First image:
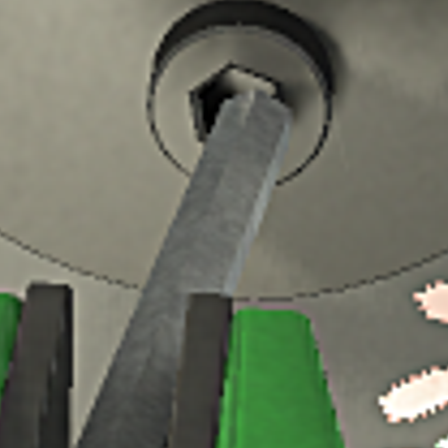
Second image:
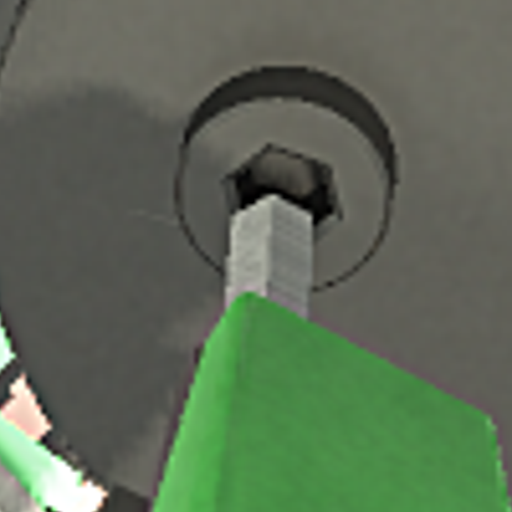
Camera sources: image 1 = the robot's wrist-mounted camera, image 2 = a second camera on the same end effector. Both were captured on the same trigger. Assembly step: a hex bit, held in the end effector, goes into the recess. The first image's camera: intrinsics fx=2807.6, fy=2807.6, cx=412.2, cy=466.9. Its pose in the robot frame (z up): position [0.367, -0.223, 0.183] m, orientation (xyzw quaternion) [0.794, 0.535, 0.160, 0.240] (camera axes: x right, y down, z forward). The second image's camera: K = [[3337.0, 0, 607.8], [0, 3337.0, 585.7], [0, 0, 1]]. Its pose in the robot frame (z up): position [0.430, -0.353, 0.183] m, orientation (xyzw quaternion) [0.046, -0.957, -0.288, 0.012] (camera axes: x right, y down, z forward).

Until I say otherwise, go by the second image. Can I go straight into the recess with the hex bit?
No. Tilt the hex bit's tail end 3° left and 7° farther from the camera, pivoting on its leading end. Twist it 11° counterclockwise, as seen from its tail end. Shift the hex bit 1 mm closer to the camera. Then guide it straight in.
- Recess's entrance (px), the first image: [239, 112]
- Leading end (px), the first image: [257, 121]
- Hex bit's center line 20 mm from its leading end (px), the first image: [200, 263]
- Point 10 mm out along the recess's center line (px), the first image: [230, 181]
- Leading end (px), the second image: [273, 235]
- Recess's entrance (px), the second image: [282, 200]
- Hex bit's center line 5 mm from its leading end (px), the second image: [271, 268]
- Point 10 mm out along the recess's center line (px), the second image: [267, 285]
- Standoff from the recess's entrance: 2 mm
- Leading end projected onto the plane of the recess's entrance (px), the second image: [275, 221]
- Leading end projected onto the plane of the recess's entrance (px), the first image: [259, 109]
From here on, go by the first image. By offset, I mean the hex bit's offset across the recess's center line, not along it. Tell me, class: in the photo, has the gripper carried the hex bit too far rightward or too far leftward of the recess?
It has carried it too far rightward.
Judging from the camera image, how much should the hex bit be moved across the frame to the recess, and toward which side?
1 mm toward the left
